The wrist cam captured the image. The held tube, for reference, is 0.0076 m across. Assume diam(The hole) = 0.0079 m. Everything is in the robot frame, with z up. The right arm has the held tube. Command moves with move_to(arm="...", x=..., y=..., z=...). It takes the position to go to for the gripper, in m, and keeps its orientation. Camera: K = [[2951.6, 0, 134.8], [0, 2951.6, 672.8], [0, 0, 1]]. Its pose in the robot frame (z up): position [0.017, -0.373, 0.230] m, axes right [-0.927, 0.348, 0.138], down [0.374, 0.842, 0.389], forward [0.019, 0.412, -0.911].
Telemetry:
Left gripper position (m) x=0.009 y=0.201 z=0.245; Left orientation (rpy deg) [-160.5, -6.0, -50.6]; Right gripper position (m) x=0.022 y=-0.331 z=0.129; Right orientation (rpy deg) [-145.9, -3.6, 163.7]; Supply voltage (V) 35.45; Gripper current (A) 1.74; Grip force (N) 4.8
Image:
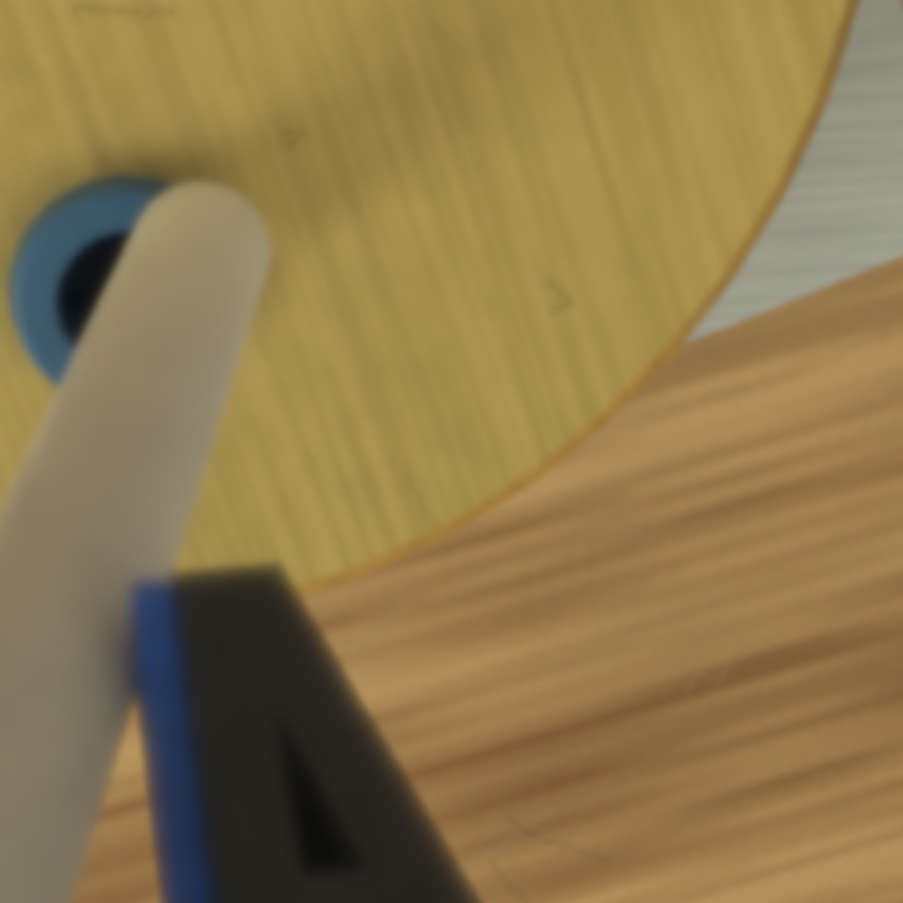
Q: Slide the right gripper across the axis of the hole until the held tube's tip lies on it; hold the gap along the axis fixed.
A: move_to(arm="right", x=0.027, y=-0.330, z=0.129)

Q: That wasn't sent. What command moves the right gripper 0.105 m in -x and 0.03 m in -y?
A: move_to(arm="right", x=-0.083, y=-0.361, z=0.129)
